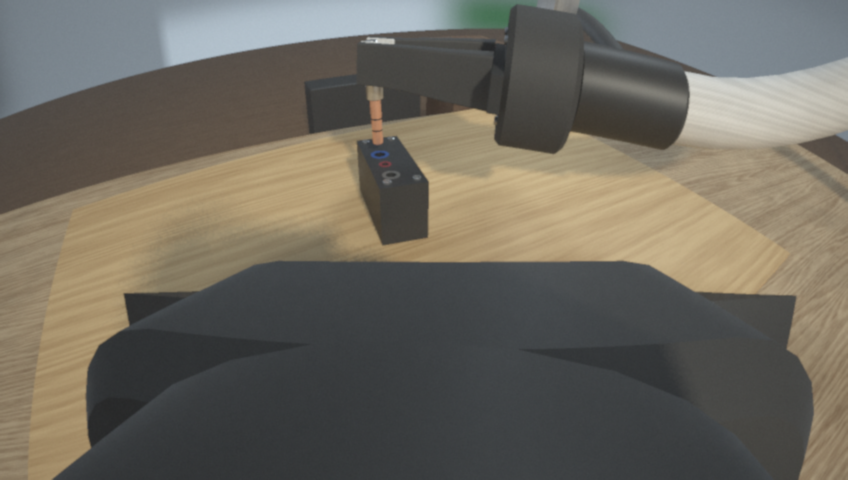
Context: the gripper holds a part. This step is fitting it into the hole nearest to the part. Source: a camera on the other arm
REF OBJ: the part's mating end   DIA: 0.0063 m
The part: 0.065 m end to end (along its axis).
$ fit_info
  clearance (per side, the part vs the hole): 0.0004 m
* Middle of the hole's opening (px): (379, 154)
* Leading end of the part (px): (378, 143)
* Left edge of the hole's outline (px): (374, 154)
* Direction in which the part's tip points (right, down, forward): [0.02, 0.80, 0.60]
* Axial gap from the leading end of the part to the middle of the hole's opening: 7.5 mm
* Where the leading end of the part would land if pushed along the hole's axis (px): (378, 154)
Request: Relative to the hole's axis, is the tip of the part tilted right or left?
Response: Right
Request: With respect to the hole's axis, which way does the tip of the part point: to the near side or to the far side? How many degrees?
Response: 1 deg to the far side
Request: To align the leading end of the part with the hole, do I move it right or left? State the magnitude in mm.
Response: 0.8 mm right
